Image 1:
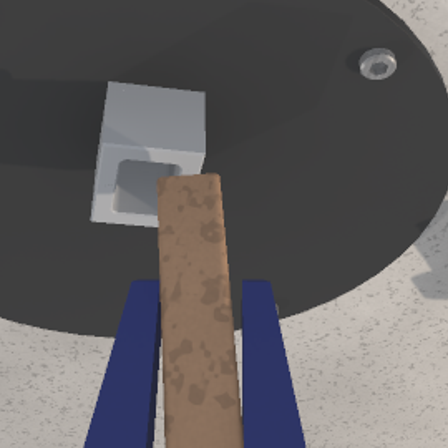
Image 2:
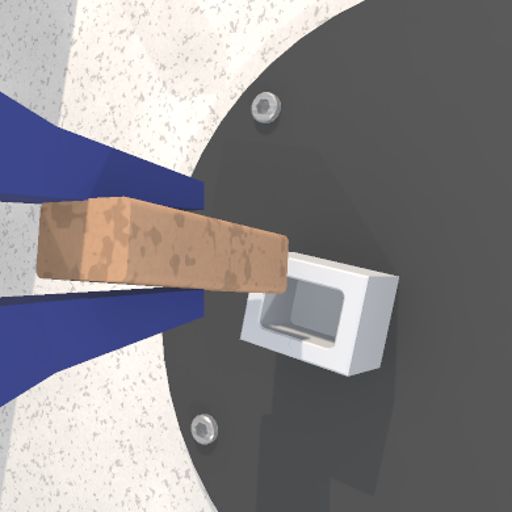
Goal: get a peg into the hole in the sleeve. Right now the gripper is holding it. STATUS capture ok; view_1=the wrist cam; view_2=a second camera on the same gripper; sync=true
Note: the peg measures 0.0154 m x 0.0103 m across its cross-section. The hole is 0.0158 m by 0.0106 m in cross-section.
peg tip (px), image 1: [189, 200]
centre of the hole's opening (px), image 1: [145, 190]
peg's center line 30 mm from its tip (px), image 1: [200, 379]
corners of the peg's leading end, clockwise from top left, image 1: [156, 177], [219, 172], [219, 222], [161, 227]
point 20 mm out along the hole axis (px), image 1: [140, 290]
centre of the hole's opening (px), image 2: [299, 309]
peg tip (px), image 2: [248, 263]
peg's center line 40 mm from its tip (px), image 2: [97, 241]
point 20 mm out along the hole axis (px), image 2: [238, 314]
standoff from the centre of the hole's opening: 7.3 mm
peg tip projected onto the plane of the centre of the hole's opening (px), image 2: [269, 264]
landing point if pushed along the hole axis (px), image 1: [189, 166]

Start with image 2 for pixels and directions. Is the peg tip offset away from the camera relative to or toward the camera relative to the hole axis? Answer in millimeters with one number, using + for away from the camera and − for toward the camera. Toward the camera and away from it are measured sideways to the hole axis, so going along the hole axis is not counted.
+6.1

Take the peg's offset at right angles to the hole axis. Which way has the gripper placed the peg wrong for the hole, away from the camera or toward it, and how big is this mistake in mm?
Away from the camera, 6.1 mm.

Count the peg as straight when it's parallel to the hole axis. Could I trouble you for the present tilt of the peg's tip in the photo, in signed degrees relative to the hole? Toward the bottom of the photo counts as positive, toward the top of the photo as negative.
+3°

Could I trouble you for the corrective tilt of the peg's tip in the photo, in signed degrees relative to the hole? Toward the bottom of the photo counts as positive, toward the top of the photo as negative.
-3°

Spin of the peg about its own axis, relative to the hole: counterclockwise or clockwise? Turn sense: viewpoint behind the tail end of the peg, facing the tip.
counterclockwise

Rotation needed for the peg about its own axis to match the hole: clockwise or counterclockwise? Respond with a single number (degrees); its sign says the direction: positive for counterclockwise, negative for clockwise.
-11

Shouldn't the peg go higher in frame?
No

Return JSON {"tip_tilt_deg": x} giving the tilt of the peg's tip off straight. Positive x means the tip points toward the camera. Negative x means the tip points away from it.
{"tip_tilt_deg": -4}

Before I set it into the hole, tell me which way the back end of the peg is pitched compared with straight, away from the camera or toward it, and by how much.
Toward the camera by 4°

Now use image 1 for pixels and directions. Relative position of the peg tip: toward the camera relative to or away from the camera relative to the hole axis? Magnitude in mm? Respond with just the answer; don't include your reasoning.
toward, 7.0 mm
